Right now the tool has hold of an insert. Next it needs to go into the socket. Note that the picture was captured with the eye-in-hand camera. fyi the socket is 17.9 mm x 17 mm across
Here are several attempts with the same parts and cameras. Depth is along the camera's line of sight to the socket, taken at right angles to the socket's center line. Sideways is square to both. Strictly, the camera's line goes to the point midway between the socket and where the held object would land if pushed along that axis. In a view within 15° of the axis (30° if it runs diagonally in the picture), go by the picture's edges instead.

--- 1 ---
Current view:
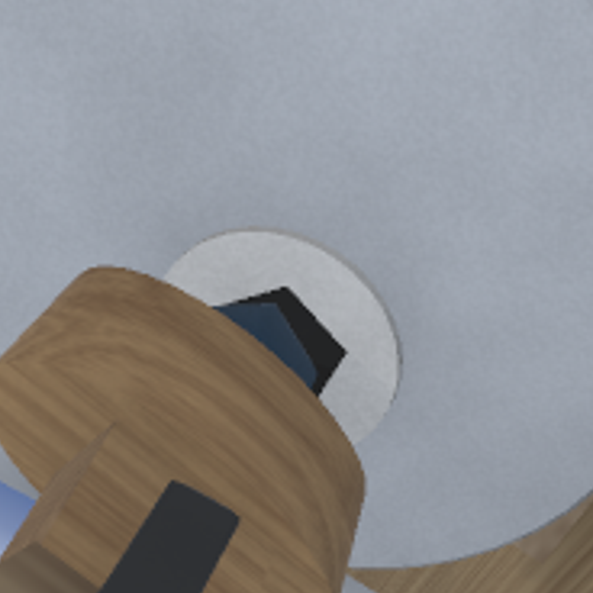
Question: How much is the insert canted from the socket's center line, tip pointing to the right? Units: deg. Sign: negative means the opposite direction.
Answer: -6
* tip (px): [253, 344]
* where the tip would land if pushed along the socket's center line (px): [257, 340]

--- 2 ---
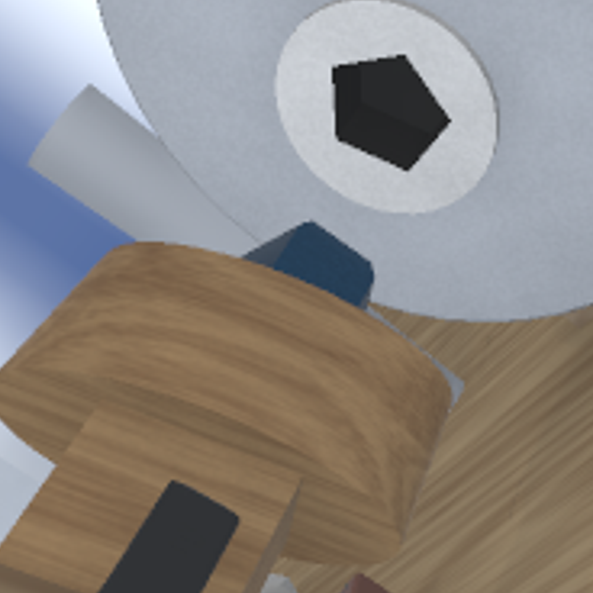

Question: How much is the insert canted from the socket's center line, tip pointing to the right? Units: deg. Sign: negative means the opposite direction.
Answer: 4

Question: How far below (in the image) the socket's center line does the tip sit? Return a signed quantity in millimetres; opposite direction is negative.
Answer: 2.6
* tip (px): [320, 269]
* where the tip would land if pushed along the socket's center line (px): [406, 129]

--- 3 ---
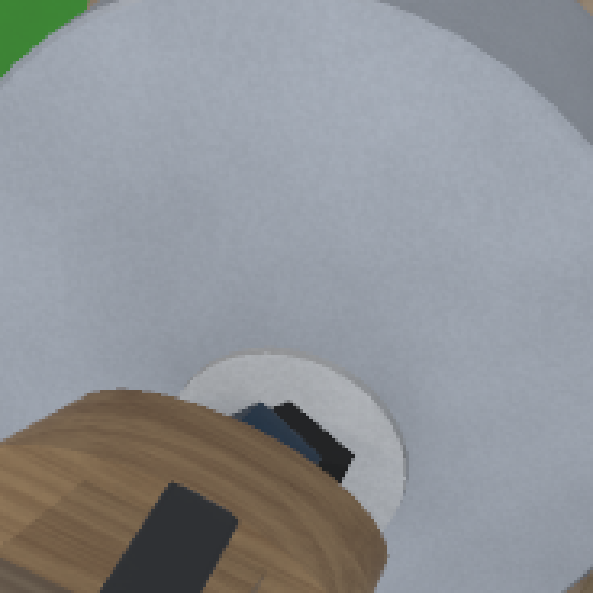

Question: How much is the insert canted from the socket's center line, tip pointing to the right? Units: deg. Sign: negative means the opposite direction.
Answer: 6
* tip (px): [263, 455]
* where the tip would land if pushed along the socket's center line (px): [266, 450]

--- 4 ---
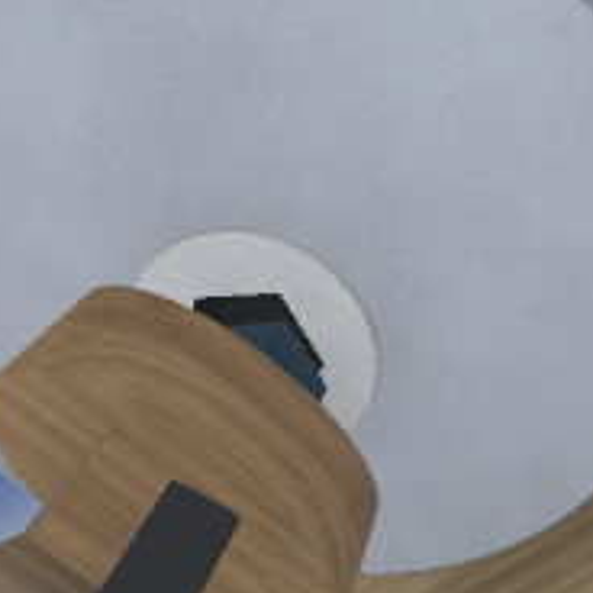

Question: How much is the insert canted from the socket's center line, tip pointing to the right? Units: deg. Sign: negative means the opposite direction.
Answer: 0

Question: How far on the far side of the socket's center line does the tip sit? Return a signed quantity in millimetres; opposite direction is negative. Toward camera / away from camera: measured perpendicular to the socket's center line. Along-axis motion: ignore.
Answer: 0.3
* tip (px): [265, 364]
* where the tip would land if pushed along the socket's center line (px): [267, 361]

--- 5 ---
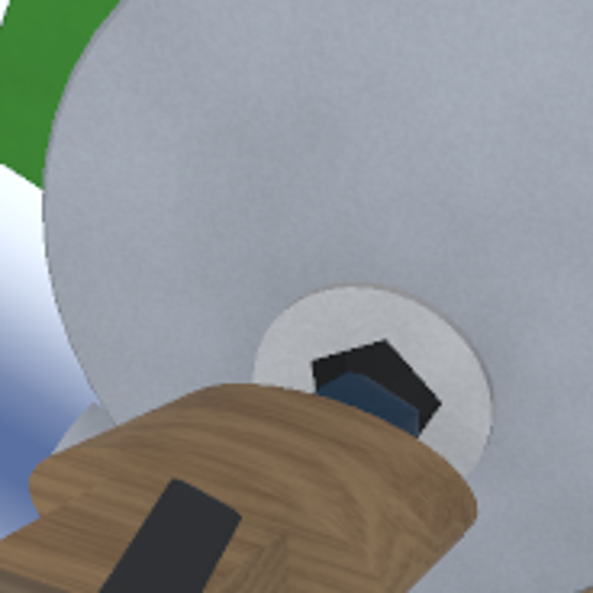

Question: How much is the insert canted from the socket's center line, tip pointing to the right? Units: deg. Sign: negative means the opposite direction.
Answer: 15

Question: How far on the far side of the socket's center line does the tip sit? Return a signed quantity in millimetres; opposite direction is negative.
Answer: 0.5
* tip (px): [379, 427]
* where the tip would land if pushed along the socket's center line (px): [387, 413]

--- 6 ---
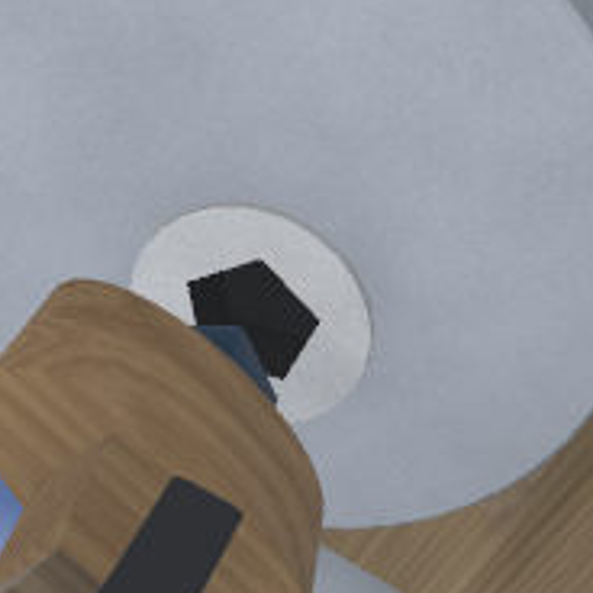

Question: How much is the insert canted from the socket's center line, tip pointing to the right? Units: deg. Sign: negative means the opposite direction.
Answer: -6

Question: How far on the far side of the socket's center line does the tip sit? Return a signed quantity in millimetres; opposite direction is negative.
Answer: 2.1
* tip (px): [212, 365]
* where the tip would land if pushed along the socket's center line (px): [237, 327]

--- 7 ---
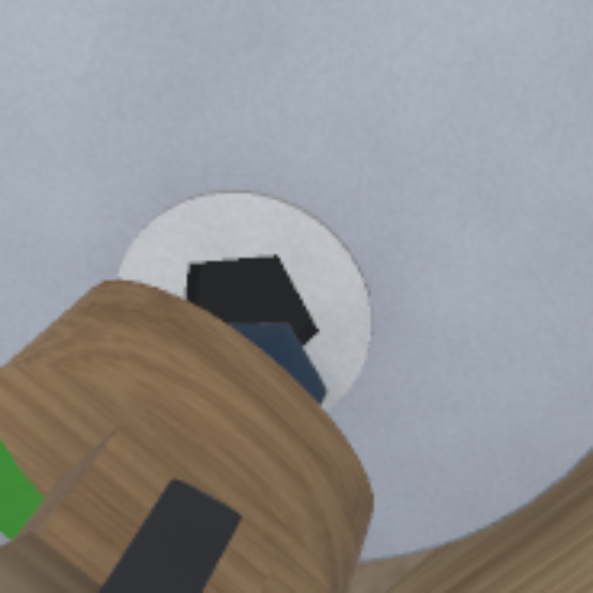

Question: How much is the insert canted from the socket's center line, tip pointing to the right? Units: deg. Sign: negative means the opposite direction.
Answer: 5

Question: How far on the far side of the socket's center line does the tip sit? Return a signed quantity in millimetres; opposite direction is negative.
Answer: 3.6
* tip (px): [265, 363]
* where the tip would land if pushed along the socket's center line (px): [268, 355]
